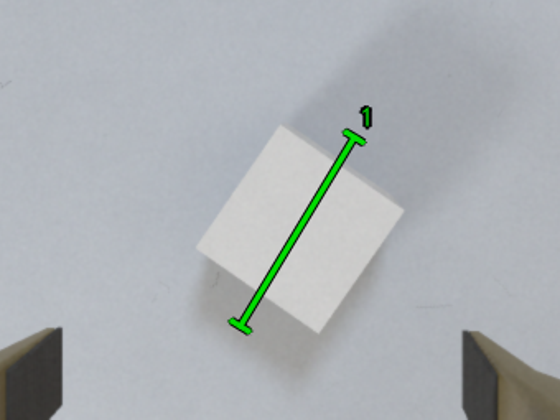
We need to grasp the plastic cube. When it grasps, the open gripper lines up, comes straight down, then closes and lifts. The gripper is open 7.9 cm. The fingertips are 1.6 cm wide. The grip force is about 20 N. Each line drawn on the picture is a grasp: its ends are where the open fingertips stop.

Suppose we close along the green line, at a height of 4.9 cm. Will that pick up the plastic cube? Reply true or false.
true
